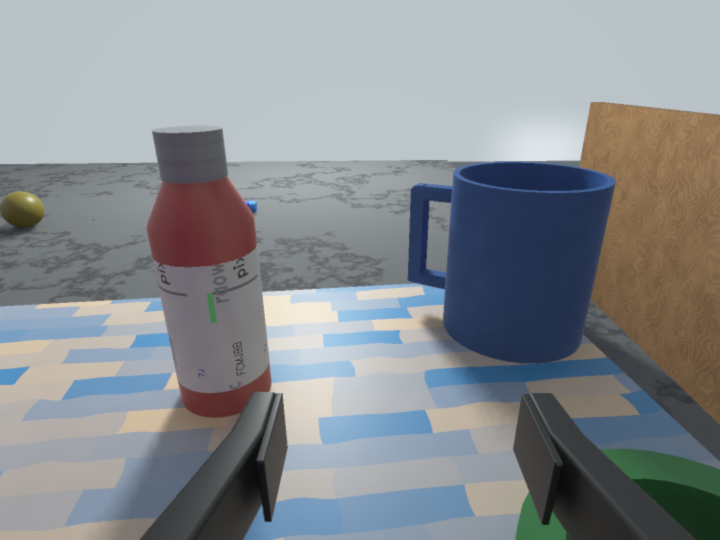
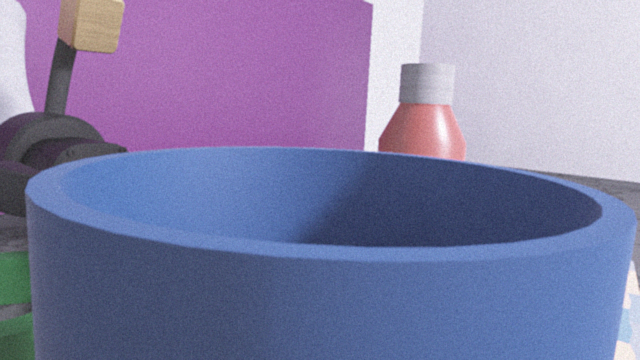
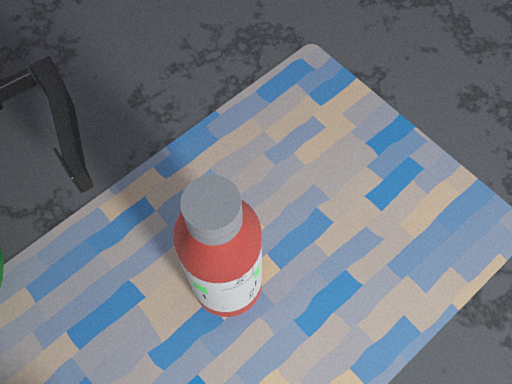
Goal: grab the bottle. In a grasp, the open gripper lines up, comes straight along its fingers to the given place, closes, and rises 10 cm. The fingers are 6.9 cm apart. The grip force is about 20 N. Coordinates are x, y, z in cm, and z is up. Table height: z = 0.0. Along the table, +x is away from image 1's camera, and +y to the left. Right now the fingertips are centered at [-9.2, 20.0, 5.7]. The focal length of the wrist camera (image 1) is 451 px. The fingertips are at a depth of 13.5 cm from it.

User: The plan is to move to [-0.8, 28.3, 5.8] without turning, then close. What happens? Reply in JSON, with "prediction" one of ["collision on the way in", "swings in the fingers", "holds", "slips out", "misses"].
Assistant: {"prediction": "holds"}

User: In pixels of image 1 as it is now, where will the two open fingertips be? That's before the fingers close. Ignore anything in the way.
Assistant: [137, 295] and [282, 295]

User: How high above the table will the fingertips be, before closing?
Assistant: 5.8 cm
